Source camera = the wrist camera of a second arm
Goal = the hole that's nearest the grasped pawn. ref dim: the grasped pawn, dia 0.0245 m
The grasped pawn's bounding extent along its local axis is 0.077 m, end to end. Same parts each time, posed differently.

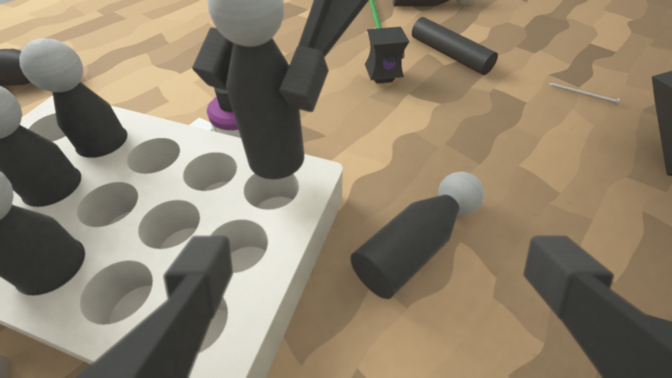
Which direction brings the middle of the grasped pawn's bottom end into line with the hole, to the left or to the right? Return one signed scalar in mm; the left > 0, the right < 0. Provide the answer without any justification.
5
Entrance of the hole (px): (271, 187)
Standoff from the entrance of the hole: 16 mm

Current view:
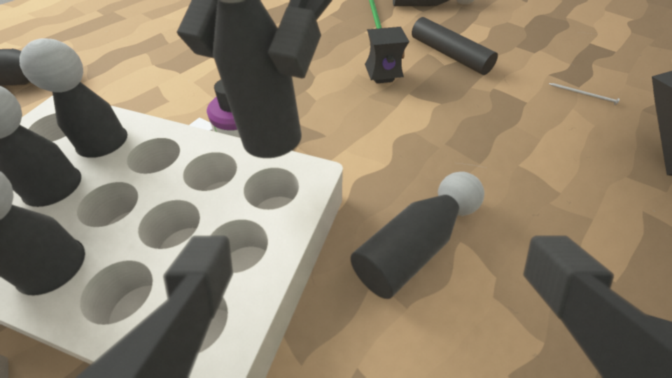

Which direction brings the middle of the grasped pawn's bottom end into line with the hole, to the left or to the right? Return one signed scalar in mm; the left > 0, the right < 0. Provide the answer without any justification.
4
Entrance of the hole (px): (271, 187)
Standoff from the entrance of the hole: 27 mm

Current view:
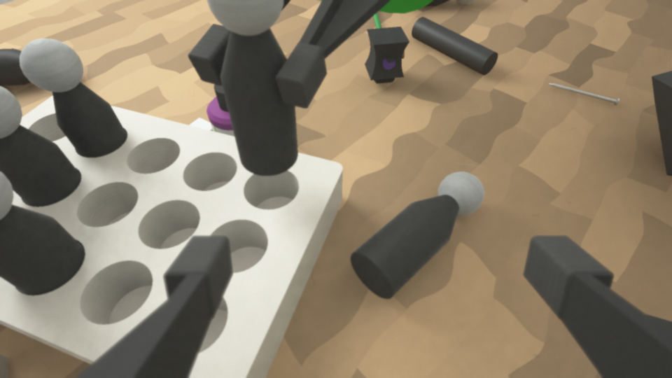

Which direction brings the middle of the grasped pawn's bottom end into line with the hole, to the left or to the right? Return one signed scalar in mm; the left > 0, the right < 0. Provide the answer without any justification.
2
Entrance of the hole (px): (271, 187)
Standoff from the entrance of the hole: 20 mm

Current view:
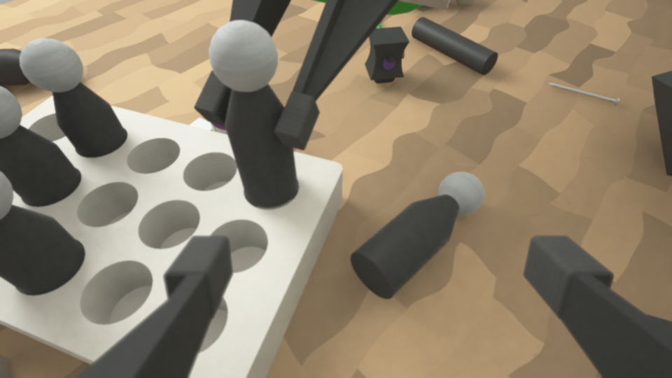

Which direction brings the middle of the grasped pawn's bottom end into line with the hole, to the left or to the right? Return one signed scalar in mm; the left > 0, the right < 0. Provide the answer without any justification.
0
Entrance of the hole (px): (271, 187)
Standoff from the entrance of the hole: 0 mm

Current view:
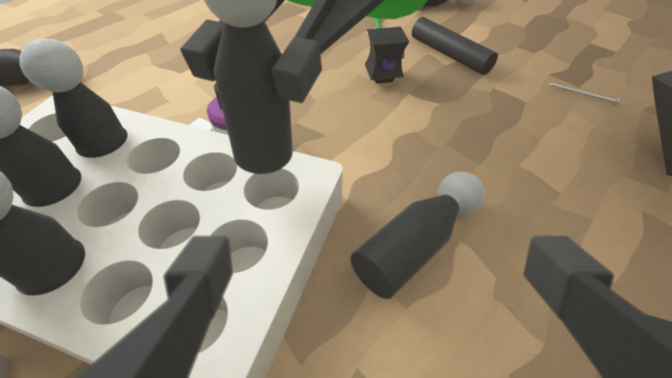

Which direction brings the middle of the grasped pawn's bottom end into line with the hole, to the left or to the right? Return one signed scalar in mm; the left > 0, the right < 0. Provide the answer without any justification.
0
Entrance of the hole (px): (271, 187)
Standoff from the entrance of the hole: 22 mm

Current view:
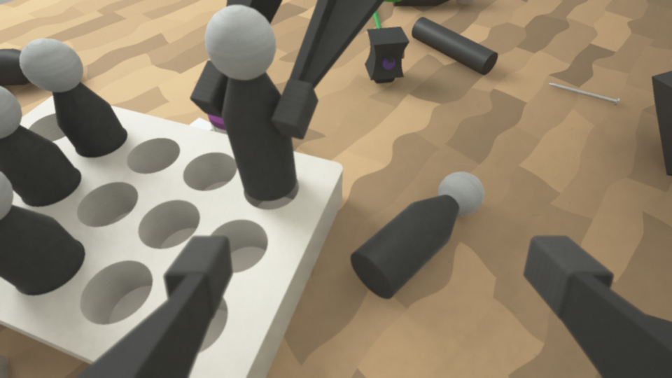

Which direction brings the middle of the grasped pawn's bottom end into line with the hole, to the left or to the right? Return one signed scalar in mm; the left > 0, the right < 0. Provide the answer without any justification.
0
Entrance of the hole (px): (271, 187)
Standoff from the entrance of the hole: 5 mm

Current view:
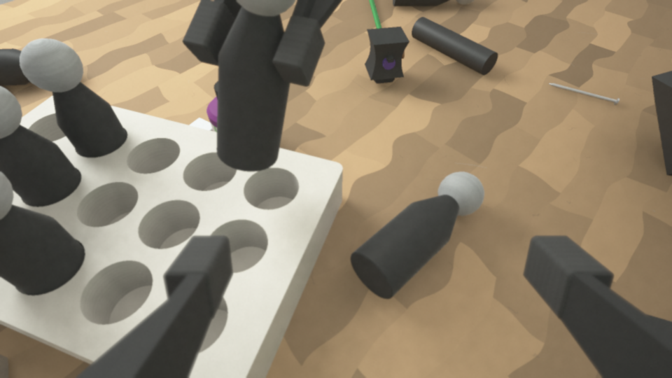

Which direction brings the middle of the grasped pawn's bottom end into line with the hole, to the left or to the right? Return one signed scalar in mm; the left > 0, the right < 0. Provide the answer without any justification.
-6
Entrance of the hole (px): (271, 187)
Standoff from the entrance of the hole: 25 mm

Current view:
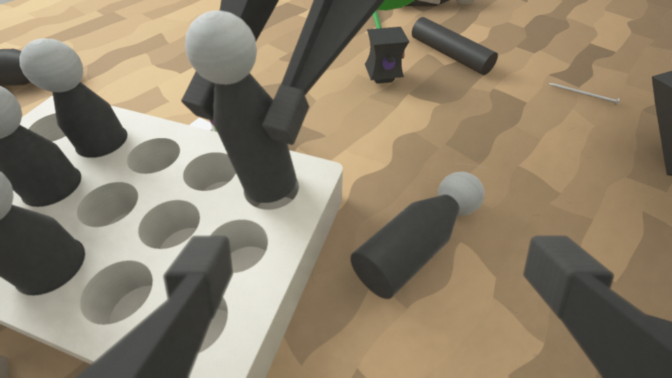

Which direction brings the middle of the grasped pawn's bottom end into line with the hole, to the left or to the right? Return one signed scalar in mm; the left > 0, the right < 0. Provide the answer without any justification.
0
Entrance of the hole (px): (271, 187)
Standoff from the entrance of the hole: 4 mm
